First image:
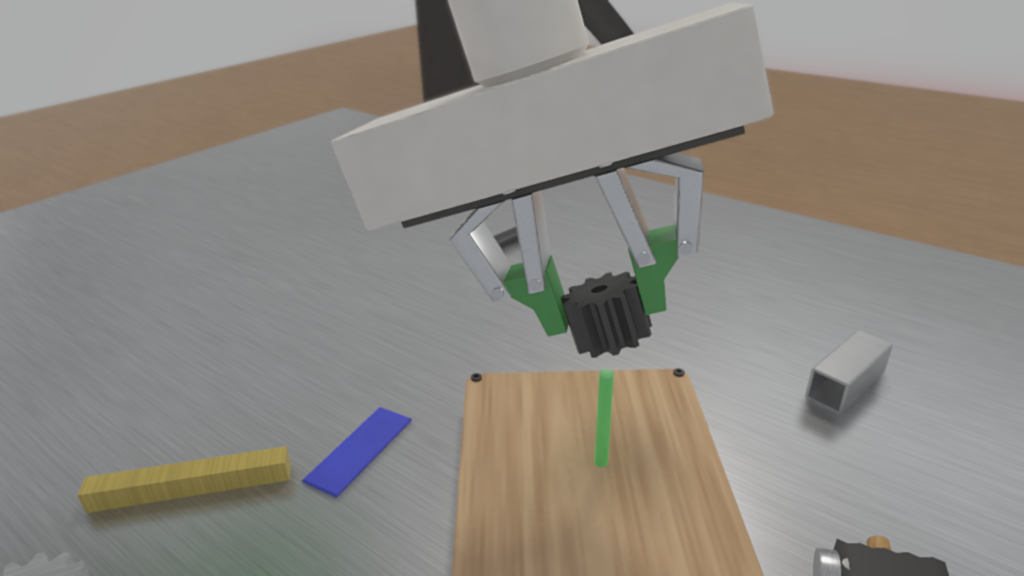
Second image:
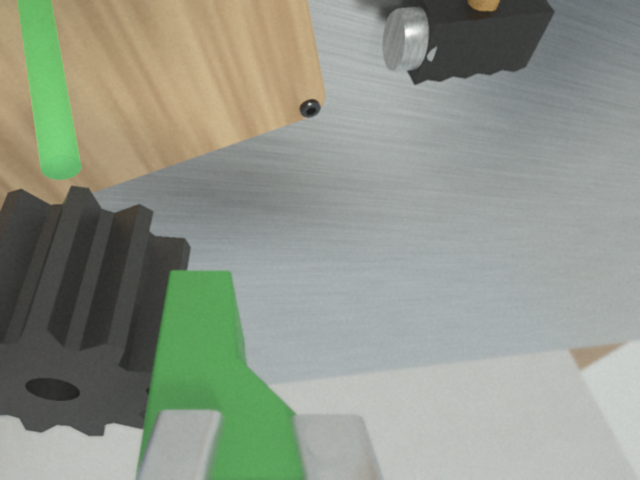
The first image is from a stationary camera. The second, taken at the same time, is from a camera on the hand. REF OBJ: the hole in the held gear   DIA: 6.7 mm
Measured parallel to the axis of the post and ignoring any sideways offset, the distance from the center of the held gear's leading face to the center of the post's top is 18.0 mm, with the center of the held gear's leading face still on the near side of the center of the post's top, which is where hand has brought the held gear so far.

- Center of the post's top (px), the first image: (606, 373)
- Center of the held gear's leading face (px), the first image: (613, 337)
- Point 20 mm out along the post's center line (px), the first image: (609, 332)
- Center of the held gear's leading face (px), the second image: (89, 257)
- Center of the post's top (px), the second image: (61, 167)
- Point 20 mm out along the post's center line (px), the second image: (78, 272)
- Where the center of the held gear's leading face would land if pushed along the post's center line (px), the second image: (73, 164)
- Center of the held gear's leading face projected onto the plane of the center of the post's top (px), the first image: (611, 373)

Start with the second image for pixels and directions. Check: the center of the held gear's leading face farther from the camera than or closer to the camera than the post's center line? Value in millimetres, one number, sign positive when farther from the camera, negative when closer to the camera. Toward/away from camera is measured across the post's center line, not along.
-0.5

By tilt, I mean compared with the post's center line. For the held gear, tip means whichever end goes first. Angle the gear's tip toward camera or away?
toward

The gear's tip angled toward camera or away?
away
